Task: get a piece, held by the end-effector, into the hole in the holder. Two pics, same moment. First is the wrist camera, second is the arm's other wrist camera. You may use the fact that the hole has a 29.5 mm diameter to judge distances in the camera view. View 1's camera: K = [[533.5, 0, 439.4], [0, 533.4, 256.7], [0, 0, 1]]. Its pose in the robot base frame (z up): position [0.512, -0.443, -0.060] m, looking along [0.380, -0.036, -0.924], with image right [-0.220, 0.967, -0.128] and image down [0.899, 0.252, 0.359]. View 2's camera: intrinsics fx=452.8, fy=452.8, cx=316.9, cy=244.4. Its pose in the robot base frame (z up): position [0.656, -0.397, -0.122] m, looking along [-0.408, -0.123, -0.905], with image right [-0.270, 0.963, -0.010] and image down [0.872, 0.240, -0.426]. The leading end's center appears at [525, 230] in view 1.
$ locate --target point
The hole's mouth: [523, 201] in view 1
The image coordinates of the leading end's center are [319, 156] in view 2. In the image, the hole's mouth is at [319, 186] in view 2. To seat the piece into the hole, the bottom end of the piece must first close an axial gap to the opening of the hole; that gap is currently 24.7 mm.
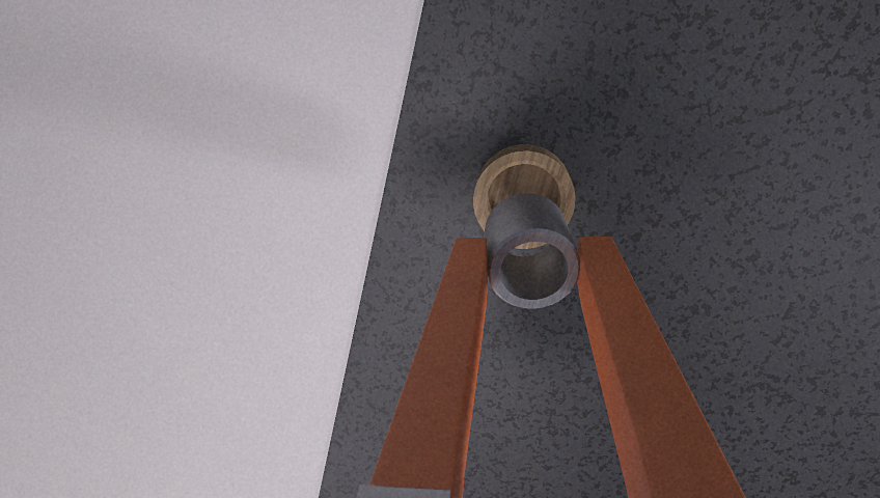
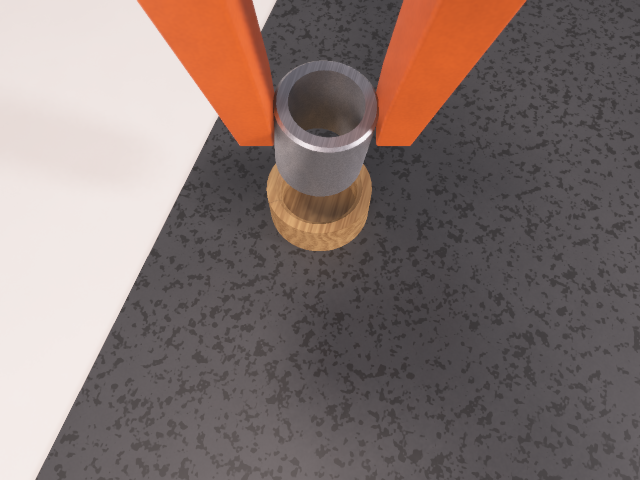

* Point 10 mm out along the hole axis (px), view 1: [524, 208]
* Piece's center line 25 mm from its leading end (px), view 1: [532, 265]
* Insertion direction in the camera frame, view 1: [0.13, -0.36, 0.92]
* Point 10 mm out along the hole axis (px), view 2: [319, 171]
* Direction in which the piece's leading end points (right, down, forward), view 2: [-0.07, 0.30, 0.95]
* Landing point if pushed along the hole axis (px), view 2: [319, 195]
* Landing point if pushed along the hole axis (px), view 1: [523, 211]

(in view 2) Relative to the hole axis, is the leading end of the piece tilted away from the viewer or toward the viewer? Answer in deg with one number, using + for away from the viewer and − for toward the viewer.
8

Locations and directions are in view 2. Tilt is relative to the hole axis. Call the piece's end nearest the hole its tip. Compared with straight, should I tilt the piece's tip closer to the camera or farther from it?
Closer to the camera.

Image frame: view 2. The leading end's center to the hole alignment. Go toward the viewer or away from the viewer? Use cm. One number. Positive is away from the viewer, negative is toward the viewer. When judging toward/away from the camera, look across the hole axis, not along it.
0.42

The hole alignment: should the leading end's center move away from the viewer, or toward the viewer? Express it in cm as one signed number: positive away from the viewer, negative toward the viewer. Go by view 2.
0.42

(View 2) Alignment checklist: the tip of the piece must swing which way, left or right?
right

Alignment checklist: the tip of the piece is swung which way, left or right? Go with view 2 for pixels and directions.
left
